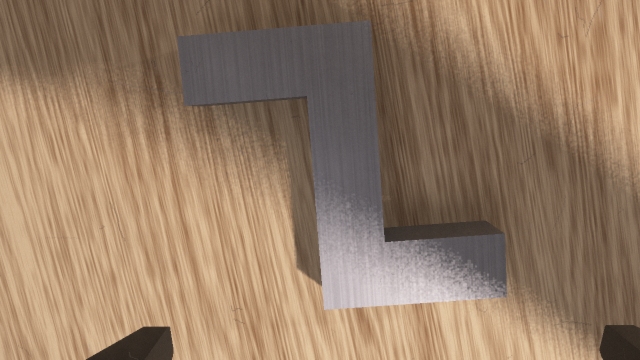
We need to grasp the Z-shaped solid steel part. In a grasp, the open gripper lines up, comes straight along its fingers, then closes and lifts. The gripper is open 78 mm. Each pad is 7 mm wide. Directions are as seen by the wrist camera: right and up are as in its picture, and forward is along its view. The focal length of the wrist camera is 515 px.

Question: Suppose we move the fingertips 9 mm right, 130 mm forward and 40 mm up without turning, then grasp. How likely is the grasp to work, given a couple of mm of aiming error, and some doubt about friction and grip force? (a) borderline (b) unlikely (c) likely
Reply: a

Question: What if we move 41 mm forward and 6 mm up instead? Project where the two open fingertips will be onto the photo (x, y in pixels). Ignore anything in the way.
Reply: (216, 266) and (516, 265)

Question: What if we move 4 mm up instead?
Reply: (171, 318) and (602, 316)
